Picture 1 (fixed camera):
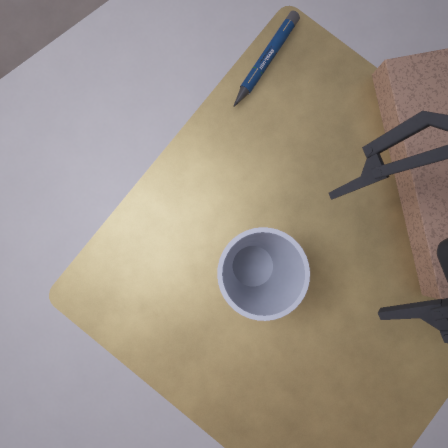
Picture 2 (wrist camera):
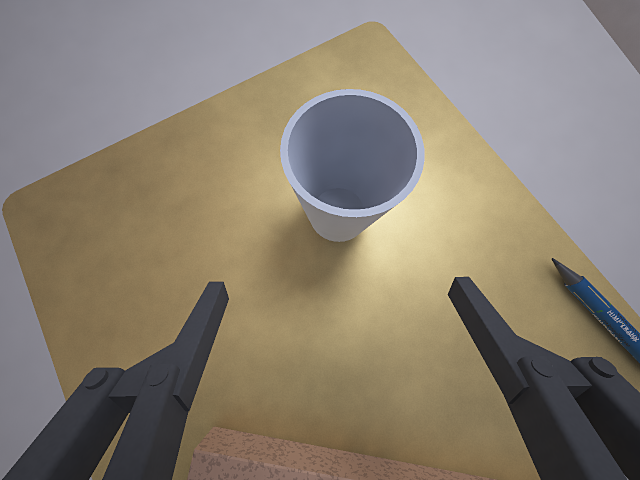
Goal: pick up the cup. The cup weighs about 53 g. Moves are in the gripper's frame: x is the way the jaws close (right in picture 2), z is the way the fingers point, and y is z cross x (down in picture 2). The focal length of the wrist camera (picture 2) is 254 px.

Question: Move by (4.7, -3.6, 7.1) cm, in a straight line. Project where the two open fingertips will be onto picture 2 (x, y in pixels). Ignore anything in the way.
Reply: (341, 135) and (503, 133)

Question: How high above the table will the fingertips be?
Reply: 8.0 cm

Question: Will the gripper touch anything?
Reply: Yes
